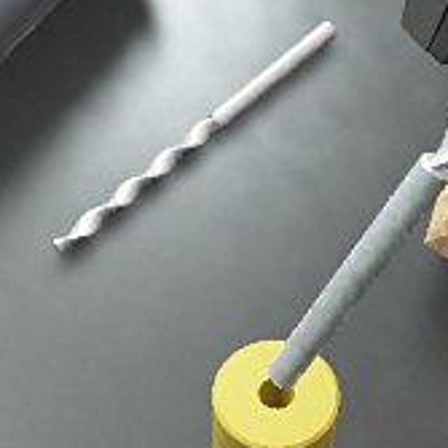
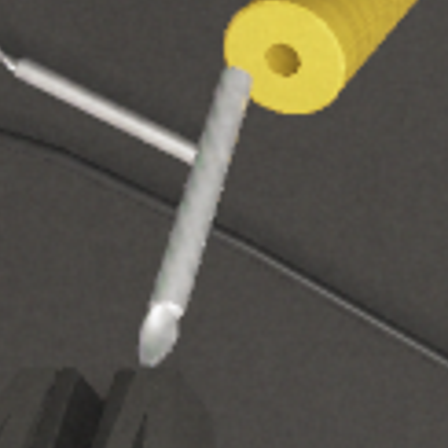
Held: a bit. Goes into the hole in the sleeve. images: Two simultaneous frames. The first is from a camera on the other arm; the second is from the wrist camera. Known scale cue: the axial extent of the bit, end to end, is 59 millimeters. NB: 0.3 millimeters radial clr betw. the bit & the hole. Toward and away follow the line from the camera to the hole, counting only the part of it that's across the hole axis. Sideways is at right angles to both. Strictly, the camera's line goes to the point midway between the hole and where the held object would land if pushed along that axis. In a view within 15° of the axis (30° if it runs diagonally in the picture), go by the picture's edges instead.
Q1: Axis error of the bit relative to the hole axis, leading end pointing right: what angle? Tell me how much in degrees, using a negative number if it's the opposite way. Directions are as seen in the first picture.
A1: -26
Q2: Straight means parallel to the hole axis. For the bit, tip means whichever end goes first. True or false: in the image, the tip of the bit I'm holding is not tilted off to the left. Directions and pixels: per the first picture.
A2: False
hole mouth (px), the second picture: [282, 59]
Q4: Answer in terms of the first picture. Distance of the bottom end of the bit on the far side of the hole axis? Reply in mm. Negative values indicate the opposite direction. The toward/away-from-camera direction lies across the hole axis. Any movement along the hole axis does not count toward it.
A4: -2.1
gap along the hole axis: 6.7 mm
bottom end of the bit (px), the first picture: [280, 378]
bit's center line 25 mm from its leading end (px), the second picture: [170, 295]
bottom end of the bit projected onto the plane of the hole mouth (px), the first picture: [277, 412]
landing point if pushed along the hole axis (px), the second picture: [263, 50]
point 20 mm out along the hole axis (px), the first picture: [284, 279]
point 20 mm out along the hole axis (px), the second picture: [205, 139]
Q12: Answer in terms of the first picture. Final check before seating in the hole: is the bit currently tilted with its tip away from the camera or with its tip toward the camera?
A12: It is tilted with its tip 19° toward the camera.
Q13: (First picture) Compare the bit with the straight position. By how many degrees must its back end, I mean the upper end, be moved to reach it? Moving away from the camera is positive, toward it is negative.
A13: -19°
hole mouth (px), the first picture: [276, 393]
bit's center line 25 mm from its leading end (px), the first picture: [427, 180]
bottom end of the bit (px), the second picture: [238, 74]
